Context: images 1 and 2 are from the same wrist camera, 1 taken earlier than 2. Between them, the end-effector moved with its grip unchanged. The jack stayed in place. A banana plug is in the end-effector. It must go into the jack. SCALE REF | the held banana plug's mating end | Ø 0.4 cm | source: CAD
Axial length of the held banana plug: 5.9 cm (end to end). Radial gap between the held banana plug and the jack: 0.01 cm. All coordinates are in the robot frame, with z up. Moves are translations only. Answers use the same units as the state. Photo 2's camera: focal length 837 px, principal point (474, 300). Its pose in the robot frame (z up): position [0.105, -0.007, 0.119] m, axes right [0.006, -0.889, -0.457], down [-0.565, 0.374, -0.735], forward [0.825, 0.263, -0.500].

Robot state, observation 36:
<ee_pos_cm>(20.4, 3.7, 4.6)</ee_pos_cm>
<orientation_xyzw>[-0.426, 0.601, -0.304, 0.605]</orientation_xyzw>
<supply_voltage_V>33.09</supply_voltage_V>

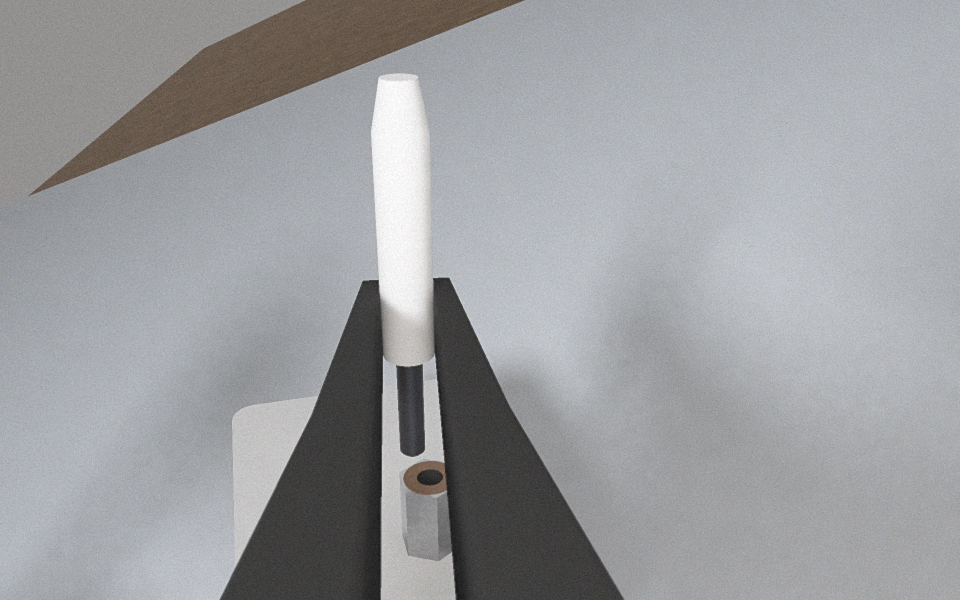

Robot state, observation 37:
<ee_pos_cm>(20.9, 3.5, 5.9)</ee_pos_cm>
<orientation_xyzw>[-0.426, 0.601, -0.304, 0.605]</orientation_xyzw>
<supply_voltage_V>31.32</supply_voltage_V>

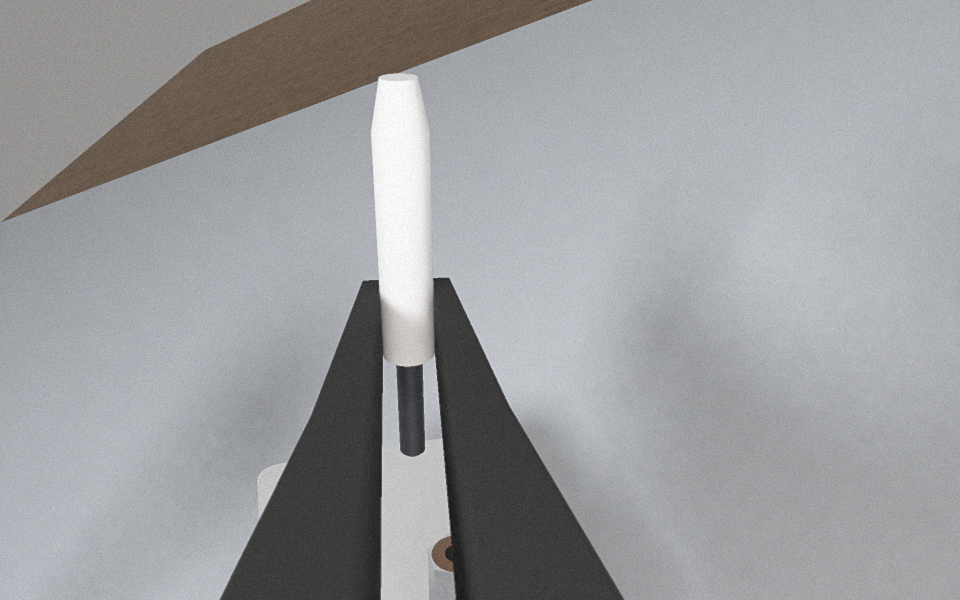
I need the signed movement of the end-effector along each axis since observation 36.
(0.5, -0.2, 1.3)
